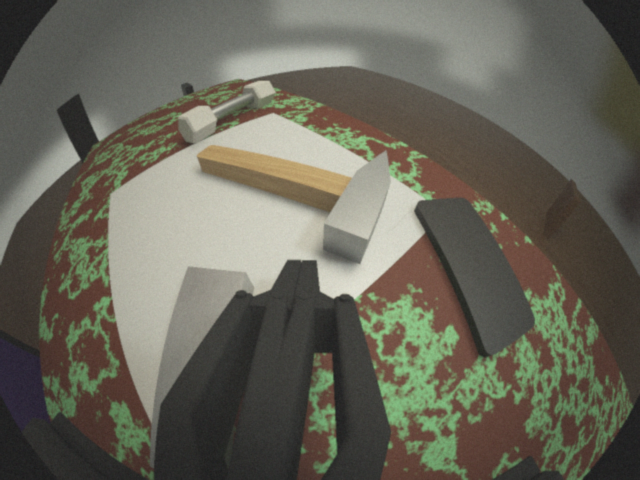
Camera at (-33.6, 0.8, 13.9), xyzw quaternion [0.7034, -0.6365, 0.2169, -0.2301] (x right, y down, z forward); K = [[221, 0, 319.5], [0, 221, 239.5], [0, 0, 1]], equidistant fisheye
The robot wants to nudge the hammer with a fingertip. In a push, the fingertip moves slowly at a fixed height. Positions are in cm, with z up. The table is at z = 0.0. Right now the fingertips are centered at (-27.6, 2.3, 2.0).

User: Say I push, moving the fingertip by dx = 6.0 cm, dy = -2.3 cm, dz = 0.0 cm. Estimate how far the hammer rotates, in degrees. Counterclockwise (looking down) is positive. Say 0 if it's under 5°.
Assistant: 0

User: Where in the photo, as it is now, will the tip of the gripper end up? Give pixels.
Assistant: (342, 210)

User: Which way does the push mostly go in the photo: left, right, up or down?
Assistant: up

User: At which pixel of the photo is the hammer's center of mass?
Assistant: (353, 199)

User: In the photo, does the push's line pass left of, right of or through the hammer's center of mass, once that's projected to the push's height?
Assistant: Through it
